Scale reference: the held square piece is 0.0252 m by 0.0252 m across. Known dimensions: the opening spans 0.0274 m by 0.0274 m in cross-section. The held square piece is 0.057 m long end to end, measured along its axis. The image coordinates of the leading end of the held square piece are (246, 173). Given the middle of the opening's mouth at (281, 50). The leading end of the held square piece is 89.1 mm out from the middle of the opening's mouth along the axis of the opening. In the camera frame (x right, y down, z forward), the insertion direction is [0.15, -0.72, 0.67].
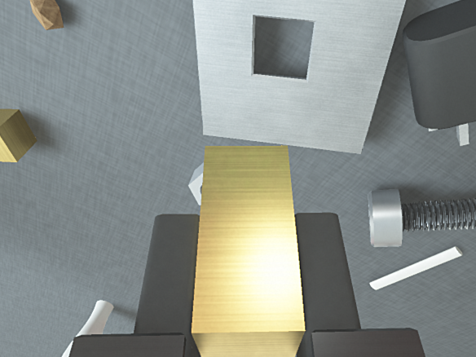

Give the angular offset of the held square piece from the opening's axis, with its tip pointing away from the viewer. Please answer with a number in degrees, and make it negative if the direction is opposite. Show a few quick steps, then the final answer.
If it were straight, the held square piece would be seen about 41° from end-on
It's seen about 49° from end-on
Its rear end leans 49 - 41 = 8° away from the viewer, so its tip points toward the viewer
So: -8

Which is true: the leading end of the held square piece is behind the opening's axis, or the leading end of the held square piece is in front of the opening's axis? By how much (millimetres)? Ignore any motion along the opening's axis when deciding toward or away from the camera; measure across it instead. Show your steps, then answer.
Tip at (246, 173), opening at (281, 50)
Gap along the axis ≈ 89.1 mm
Pushed straight in, it lands at (277, 58)
Its miss has a component of 8.9 px away from the viewer
Scale that way ≈ 2.06 px/mm
Offset = 8.9 / 2.06 = 4.3 mm
So: 4.3 mm behind

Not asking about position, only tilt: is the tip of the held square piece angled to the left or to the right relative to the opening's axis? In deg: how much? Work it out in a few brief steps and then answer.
Tip at (246, 173)
50 mm back along its center line: (248, 319)
If it were straight, that would be at (211, 303)
The difference has a component of 40.6 px to the right
At about 3.98 px/mm, that's 40.6 / 3.98 = 10.2 mm
Its rear end leans asin(10.2 / 50) = 12° that way, so its tip points to the left
So: 12° left

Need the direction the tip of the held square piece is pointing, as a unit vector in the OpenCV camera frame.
[-0.03, -0.84, 0.55]

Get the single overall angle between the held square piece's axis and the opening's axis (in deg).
14
